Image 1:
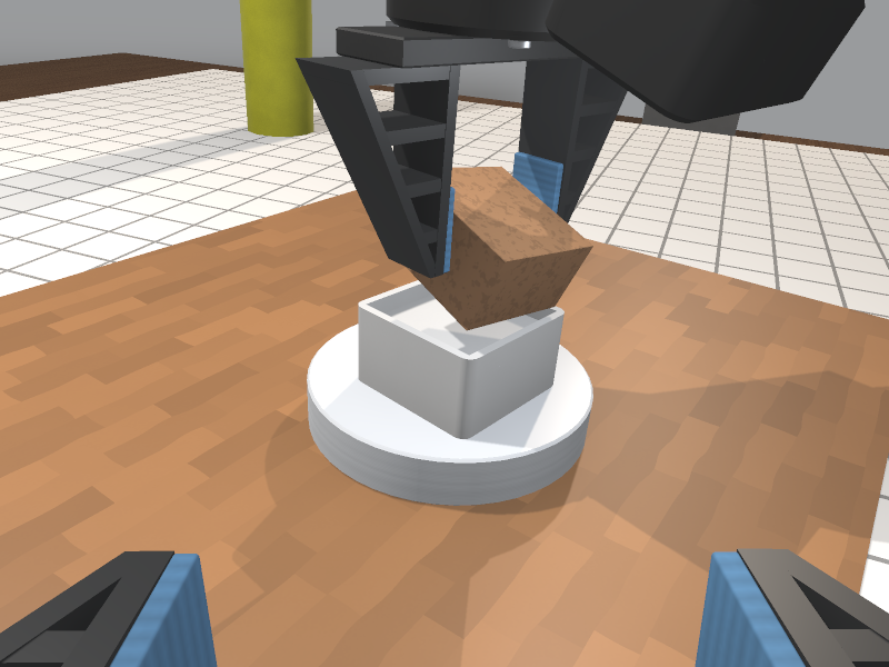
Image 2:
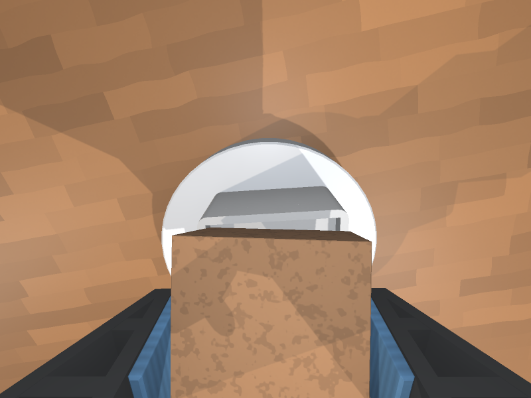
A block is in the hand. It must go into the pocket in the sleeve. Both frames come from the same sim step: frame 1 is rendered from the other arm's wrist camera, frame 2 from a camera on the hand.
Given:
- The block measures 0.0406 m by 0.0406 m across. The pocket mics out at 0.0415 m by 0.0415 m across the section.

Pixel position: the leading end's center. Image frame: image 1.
(468, 273)

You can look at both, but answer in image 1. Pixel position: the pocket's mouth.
(462, 307)

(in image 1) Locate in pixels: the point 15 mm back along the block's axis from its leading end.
(490, 232)

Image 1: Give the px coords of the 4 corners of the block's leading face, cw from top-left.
(377, 238), (470, 227), (554, 307), (466, 331)

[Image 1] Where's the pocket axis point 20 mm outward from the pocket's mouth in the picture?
(467, 246)

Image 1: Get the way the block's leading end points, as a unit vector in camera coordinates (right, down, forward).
[-0.39, 0.73, 0.57]

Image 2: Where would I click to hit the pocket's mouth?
(275, 278)

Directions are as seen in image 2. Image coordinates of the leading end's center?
(276, 298)

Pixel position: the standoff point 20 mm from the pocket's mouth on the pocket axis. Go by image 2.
(278, 324)

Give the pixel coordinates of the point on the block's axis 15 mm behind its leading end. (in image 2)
(270, 321)

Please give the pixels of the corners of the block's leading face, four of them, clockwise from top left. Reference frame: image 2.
(210, 227), (349, 231), (347, 376), (208, 361)

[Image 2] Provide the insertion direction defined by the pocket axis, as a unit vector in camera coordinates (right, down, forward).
[0.01, -0.35, 0.94]

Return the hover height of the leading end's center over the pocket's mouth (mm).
11.6 mm

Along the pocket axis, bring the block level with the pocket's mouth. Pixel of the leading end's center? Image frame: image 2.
(275, 275)

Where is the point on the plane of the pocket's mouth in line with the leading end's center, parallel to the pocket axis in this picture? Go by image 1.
(465, 309)

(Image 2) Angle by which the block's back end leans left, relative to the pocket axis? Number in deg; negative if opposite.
6

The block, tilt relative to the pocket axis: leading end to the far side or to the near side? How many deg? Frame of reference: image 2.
Far side, 21 degrees

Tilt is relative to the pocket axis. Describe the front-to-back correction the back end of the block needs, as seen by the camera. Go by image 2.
Leaning away from the camera

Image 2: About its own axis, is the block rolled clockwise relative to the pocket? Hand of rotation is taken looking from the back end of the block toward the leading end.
Yes

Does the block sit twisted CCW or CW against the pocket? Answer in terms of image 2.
It sits twisted 3° CW.

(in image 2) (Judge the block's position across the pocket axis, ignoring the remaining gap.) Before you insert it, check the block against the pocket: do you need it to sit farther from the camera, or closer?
Farther
